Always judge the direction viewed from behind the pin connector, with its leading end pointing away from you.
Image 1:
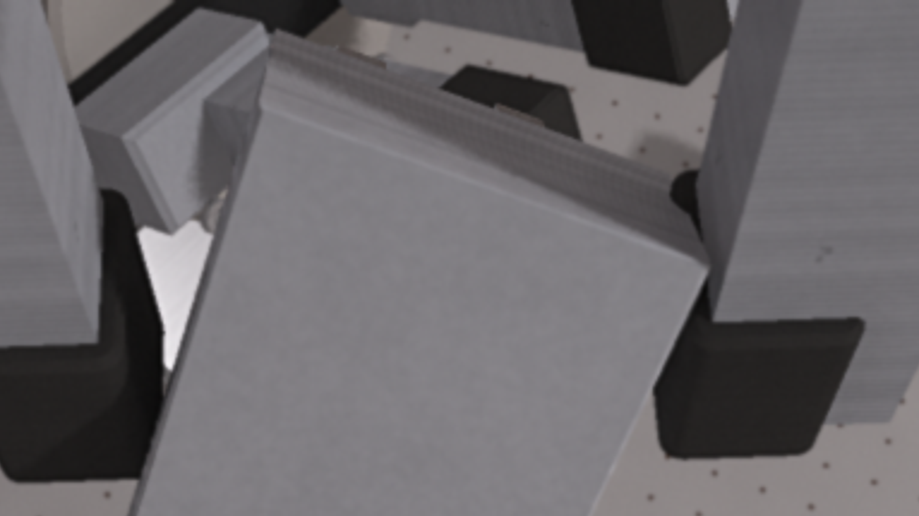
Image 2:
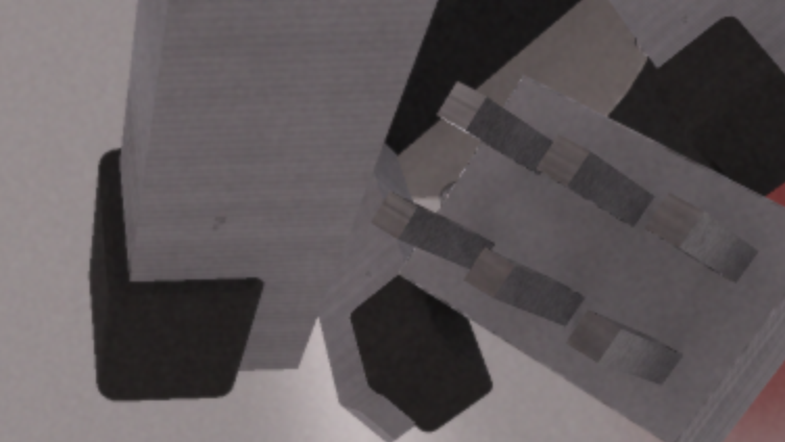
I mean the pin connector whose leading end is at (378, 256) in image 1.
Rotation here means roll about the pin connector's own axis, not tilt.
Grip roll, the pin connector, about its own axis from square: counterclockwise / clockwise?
Clockwise
